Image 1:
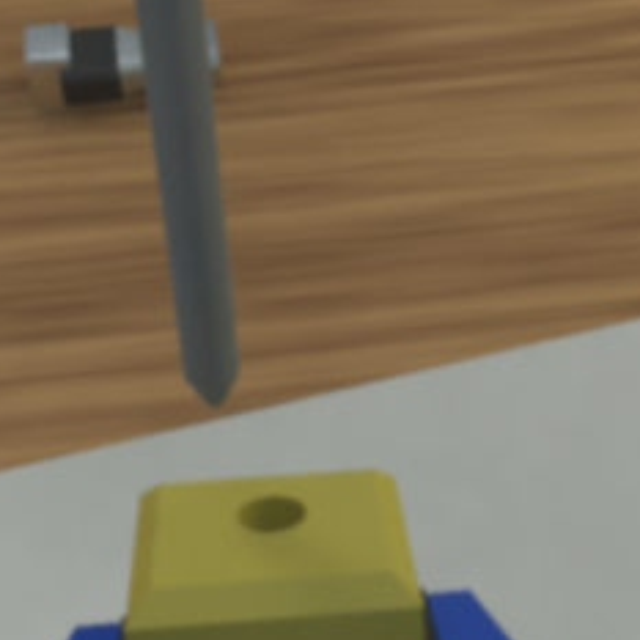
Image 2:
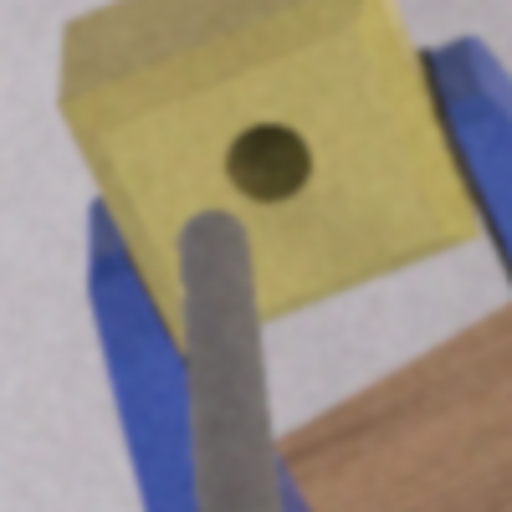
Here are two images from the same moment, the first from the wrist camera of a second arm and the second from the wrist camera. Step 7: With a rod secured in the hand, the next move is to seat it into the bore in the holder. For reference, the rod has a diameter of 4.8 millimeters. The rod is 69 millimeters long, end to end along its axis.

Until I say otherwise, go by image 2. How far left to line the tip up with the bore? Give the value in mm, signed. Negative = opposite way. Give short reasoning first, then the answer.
Tip at [211, 221], bore at [268, 163]
Gap along the axis ≈ 10.2 mm
Pushed straight in, it lands at [208, 163]
Its miss has a component of 60.6 px left
Scale that way ≈ 13.99 px/mm
Offset = 60.6 / 13.99 = 4.3 mm
So: -4.3
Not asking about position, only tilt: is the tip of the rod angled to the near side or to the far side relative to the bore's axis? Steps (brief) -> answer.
Tip at [211, 221]
30 mm back along its center line: [234, 462]
If it were straight, that would be at [223, 436]
The difference has a component of 27.9 px to the far side
At about 15.08 px/mm, that's 27.9 / 15.08 = 1.9 mm
Its rear end leans asin(1.9 / 30) = 4° that way, so its tip points to the near side
So: near side
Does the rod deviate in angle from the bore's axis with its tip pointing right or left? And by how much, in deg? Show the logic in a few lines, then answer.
Tip at [211, 221]
30 mm back along its center line: [234, 462]
If it were straight, that would be at [223, 436]
The difference has a component of 9.2 px right
At about 17.32 px/mm, that's 9.2 / 17.32 = 0.5 mm
Its rear end leans asin(0.5 / 30) = 1° that way, so its tip points left
So: left, 1 degree
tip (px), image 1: [215, 403]
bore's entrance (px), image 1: [271, 513]
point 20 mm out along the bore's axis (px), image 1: [252, 299]
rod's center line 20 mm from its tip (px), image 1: [188, 174]
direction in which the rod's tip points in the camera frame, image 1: [0.03, 0.81, 0.59]
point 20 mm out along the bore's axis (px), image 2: [282, 284]
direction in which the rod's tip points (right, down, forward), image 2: [-0.10, -0.57, 0.82]
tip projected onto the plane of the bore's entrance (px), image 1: [226, 507]
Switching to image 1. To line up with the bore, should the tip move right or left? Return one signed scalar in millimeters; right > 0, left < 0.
3.9
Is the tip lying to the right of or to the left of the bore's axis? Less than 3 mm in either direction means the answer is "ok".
left
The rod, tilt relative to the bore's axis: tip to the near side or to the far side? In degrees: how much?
far side, 4 degrees
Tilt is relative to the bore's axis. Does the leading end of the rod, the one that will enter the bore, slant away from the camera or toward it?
away
